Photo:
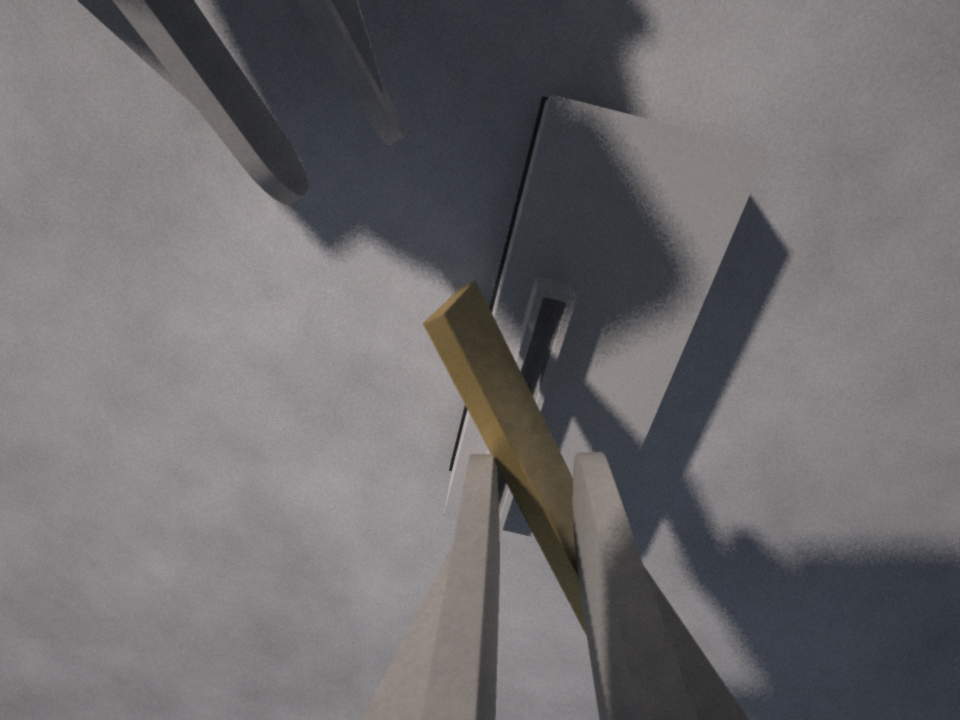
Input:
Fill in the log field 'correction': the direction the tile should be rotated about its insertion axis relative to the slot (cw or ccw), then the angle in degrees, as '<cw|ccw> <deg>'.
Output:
cw 40
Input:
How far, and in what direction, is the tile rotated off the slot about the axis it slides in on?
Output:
40 degrees counterclockwise
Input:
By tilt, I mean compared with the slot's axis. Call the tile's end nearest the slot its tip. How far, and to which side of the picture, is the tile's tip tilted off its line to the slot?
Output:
2° to the right
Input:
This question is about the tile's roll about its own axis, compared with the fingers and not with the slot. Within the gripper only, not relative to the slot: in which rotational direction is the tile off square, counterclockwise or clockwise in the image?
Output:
Counterclockwise
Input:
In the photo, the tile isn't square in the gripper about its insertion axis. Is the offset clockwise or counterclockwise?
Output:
Counterclockwise
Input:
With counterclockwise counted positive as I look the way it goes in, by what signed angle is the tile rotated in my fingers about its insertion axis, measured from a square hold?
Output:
24°
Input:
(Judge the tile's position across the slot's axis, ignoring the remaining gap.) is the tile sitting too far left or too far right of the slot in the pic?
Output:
too far right
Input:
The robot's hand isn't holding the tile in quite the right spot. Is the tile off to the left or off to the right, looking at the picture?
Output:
It's off to the right.
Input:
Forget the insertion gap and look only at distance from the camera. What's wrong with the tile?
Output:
Too close to the camera.
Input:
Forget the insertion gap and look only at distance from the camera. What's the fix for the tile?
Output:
Move it away from the camera.
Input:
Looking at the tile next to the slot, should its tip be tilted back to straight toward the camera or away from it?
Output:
Its tip should be tilted back toward the camera.
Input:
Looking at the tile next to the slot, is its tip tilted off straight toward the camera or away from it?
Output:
Its tip is tilted off away from the camera.
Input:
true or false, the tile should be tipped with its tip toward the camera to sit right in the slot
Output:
true
